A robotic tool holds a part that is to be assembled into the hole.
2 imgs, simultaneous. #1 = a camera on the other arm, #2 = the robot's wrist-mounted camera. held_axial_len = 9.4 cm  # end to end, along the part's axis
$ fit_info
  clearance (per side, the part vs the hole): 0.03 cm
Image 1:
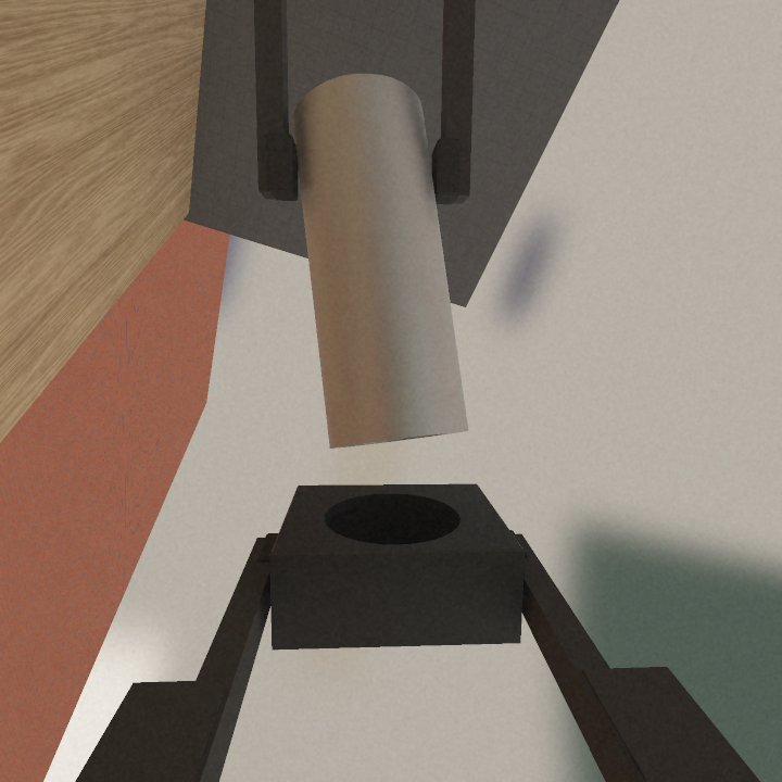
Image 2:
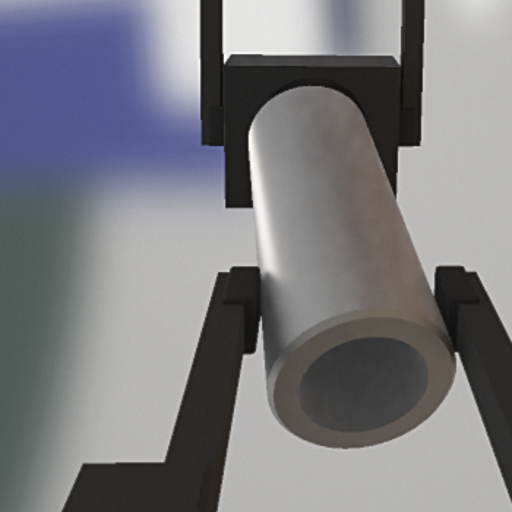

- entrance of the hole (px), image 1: [392, 515]
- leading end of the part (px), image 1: [399, 439]
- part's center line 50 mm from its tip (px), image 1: [376, 263]
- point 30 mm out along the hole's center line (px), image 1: [393, 411]
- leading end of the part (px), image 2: [308, 139]
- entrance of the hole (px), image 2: [312, 131]
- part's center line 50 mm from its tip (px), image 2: [331, 240]
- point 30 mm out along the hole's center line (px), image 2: [312, 157]
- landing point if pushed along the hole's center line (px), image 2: [308, 120]
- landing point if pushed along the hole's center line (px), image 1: [398, 520]
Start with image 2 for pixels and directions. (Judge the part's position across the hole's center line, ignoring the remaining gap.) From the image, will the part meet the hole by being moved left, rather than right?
No
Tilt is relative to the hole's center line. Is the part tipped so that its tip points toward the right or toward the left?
Its tip points toward the left.
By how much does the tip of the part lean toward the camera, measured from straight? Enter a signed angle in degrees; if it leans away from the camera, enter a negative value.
14°
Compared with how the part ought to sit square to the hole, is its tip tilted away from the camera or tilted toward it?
Toward it
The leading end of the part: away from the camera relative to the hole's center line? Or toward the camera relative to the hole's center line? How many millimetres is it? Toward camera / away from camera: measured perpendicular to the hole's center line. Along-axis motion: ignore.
toward, 3.7 mm
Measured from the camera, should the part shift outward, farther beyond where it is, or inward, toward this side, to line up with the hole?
Outward
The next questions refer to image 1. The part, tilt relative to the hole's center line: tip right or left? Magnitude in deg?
right, 8 deg
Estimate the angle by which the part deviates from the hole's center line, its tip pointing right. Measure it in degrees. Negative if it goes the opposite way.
+8
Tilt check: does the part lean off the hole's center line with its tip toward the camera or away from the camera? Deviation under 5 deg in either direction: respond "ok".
toward
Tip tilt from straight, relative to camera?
14° toward the camera.
